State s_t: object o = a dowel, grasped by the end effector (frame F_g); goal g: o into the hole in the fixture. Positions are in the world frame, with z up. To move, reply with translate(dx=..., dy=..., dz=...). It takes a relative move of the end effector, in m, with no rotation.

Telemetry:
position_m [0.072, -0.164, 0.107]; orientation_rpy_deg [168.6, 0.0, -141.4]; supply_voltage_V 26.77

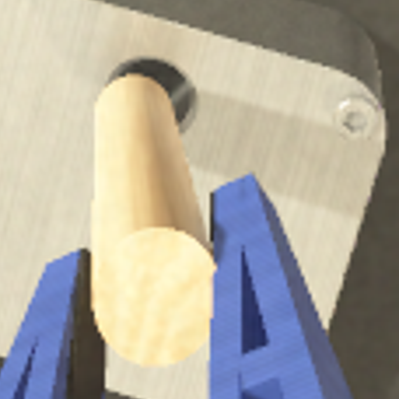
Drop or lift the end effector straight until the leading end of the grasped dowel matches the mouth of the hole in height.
translate(dx=0.000, dy=0.000, dz=-0.004)
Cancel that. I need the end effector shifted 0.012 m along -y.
translate(dx=0.000, dy=-0.012, dz=0.000)
